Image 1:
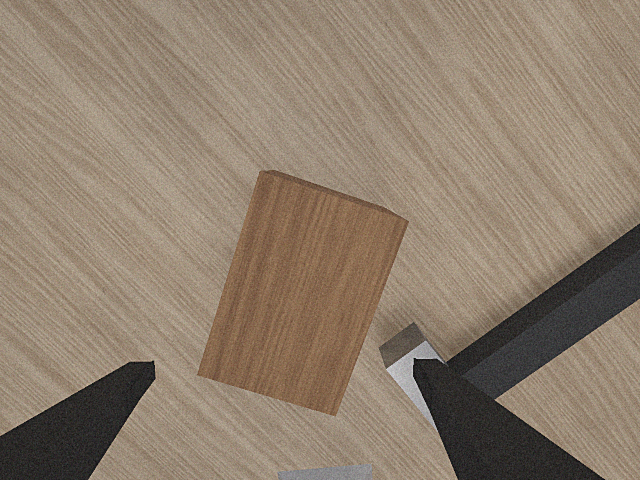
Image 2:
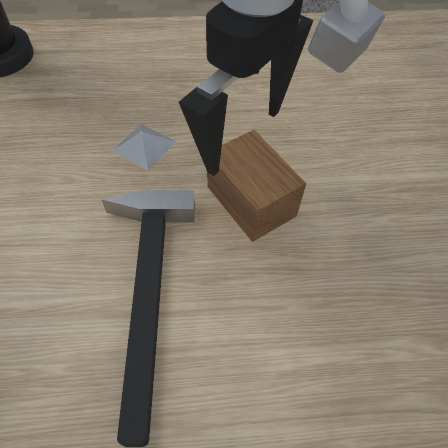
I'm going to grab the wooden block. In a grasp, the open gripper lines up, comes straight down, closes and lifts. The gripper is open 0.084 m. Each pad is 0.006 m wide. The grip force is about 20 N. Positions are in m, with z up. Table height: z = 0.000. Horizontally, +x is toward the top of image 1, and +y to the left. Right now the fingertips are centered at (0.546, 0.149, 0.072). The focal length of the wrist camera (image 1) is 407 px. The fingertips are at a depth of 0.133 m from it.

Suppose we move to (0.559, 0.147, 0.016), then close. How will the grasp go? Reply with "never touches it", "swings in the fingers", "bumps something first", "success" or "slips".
success
